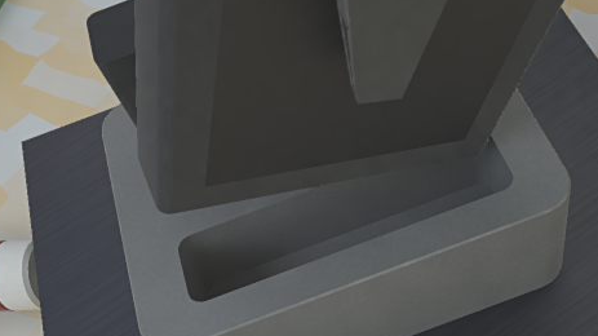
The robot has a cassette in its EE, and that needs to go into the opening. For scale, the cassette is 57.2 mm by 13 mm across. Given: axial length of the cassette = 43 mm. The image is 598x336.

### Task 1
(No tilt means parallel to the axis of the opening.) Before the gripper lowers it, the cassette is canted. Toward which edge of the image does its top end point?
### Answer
Right
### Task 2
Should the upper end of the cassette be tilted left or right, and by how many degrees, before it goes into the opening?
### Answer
Left, 23 degrees
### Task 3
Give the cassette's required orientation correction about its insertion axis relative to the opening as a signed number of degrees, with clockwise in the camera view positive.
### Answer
6°
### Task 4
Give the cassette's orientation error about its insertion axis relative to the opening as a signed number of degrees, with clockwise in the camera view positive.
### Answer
-6°
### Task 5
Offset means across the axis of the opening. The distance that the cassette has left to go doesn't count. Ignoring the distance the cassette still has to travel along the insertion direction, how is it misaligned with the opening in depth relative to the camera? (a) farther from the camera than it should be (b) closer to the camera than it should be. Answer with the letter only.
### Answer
a
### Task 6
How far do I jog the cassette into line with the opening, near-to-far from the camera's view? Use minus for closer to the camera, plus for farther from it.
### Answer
-4.3 mm
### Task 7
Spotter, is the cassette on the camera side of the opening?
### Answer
No
